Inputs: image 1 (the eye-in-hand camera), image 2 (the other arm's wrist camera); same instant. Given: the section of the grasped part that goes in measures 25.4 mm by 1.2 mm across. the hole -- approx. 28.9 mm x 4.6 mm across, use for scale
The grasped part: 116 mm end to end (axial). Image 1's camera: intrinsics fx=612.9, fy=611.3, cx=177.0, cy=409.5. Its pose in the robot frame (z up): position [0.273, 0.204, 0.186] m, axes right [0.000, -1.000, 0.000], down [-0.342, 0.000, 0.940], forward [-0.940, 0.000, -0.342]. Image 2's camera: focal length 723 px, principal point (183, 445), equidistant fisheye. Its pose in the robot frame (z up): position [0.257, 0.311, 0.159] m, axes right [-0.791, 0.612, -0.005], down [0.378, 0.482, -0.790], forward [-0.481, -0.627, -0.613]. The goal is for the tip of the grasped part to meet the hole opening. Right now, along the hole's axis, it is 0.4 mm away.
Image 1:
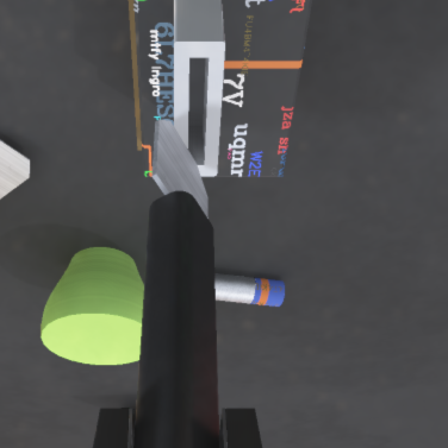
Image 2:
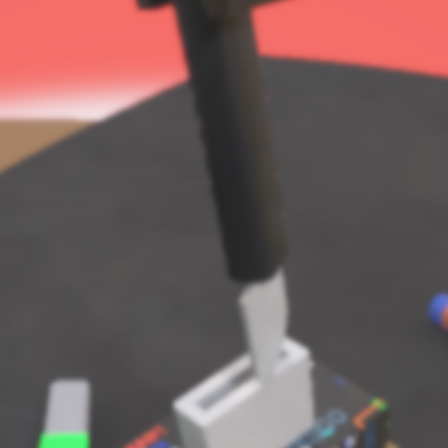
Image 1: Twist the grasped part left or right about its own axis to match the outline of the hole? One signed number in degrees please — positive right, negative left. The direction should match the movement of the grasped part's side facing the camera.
29.8

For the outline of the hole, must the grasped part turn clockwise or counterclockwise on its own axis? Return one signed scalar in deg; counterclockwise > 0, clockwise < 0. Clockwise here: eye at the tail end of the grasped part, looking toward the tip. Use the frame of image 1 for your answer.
-29.8

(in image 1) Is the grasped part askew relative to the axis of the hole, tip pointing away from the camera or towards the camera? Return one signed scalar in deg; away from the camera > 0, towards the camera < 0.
2.1

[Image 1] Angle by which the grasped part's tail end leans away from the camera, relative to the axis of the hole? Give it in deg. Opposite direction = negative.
-2.1

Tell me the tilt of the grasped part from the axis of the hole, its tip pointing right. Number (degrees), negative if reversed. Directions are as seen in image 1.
0.8

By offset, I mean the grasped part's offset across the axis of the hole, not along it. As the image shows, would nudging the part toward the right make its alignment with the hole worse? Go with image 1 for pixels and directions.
No

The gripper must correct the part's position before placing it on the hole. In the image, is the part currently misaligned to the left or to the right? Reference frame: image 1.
To the left

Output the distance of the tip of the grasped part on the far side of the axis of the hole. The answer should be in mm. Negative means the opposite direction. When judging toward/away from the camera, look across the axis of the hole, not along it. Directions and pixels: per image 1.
8

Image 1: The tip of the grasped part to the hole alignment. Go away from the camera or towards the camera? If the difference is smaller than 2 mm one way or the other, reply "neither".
towards

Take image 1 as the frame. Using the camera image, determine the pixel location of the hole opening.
(197, 115)

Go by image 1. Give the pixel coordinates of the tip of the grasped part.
(183, 143)

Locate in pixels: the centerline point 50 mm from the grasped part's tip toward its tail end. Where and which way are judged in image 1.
(181, 274)

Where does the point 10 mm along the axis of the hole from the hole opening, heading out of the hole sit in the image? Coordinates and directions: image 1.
(198, 139)

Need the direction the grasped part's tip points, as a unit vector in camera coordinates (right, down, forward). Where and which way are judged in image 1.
[0.02, -0.82, 0.57]

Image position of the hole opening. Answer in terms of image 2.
(242, 377)

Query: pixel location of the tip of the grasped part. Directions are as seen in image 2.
(274, 366)

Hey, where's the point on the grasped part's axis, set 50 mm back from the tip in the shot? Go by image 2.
(246, 190)

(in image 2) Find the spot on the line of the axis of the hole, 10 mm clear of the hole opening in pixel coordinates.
(237, 346)

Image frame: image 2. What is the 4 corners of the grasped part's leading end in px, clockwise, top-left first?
(281, 348), (283, 348), (267, 386), (265, 385)

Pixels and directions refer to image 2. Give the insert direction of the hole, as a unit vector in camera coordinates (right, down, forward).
[0.18, 0.69, 0.70]

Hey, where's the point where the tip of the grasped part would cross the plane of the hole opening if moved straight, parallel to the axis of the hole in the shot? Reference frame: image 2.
(274, 368)

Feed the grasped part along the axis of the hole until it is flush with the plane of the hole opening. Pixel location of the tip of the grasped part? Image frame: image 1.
(183, 142)
